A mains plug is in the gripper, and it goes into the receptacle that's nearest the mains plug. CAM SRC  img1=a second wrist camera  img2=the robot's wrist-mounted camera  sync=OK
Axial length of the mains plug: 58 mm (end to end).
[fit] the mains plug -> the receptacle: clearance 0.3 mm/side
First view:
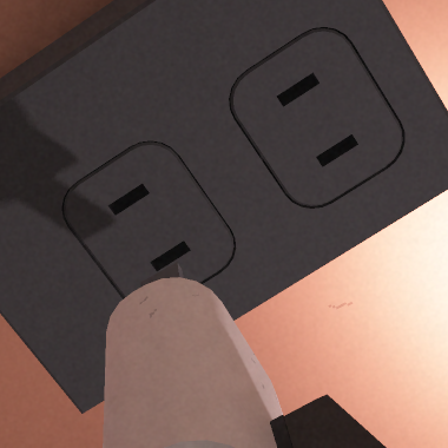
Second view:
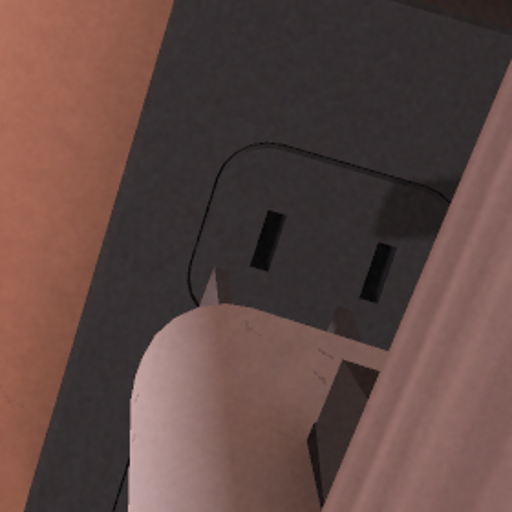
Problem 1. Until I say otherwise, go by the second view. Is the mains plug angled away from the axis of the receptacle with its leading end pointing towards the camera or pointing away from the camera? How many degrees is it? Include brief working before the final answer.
Leading end at [271, 315]
30 mm back along its center line: [305, 489]
If it were straight, that would be at [282, 481]
The difference has a component of 9.9 px away from the camera
At about 11.83 px/mm, that's 9.9 / 11.83 = 0.8 mm
Its rear end leans asin(0.8 / 30) = 2° that way, so its leading end points towards the camera
Final answer: Towards, 2°

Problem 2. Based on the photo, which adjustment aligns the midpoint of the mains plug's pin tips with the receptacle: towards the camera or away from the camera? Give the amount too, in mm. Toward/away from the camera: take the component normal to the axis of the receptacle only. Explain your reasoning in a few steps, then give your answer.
The second view: leading end at [271, 315], receptacle at [323, 257]
The first view: leading end at [182, 308], receptacle at [149, 228]
Let g be the gap along the axis, d the offset away from the second view's camera, and s the offset to the right in the second view
s ≈ -6.0 mm
In the second view it looks 4.8 mm out along the axis: 0.38 g + 0.92 d + 0.05 s = 4.8
In the first view it looks 12.7 mm out along the axis: 0.4 g - 0.68 d - 0.61 s = 12.7
Solving: g = 18.8 mm, d = -2.2 mm
Final answer: Away, 2.2 mm

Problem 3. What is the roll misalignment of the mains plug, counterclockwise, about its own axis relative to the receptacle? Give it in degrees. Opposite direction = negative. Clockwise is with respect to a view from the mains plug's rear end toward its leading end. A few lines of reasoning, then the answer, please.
Across its leading end, its midline runs from [203, 293] to [339, 336]
Matched to the receptacle, that would run from [202, 296] to [341, 333]
So it's rolled about 3° clockwise
Final answer: -3

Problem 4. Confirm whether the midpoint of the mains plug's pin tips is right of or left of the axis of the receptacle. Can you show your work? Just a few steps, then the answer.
Leading end at [271, 315], receptacle at [323, 257]
Gap along the axis ≈ 18.9 mm
Pushed straight in, it lands at [267, 242]
Its miss has a component of 53.8 px left
Scale that way ≈ 9.04 px/mm
Offset = 53.8 / 9.04 = 6.0 mm
Final answer: Left

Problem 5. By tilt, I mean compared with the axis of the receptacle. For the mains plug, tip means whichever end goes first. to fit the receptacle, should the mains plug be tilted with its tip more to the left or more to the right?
right

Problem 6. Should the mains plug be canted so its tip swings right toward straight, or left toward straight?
Right

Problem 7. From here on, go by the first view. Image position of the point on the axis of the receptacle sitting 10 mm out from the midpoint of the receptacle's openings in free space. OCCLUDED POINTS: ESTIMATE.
[153, 253]

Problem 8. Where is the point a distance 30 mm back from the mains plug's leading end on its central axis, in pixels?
[200, 418]

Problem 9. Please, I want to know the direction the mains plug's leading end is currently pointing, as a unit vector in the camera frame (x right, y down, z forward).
[0.00, -0.24, 0.97]

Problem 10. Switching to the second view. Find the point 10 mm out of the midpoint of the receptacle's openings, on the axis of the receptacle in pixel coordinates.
[329, 293]

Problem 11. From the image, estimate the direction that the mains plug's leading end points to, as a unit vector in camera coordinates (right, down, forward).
[0.00, -0.24, 0.97]

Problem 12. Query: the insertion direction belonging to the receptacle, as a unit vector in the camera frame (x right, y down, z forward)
[0.06, -0.22, 0.97]

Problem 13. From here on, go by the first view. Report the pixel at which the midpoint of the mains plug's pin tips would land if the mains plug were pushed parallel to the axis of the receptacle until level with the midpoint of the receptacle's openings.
[171, 255]
